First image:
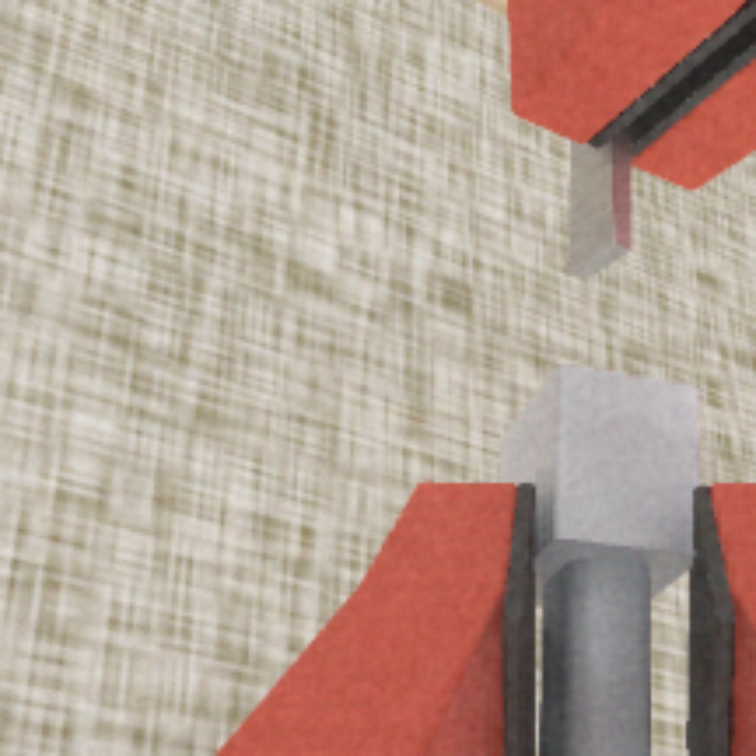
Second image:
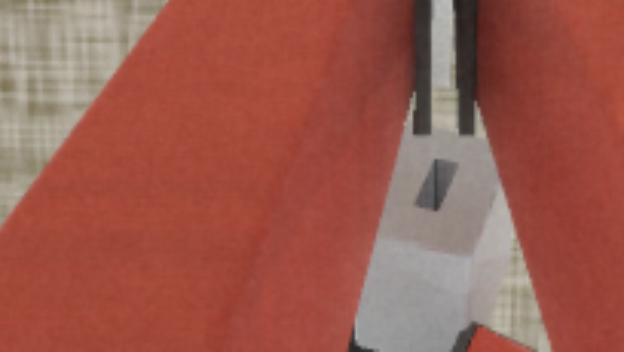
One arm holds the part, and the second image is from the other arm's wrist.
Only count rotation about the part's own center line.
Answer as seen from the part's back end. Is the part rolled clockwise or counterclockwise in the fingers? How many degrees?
clockwise, 19°
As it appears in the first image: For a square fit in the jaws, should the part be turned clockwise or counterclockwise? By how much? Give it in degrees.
counterclockwise, 19°
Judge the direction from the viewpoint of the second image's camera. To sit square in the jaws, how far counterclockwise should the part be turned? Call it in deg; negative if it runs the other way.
-19
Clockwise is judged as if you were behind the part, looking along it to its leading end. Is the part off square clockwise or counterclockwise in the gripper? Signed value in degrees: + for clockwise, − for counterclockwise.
19
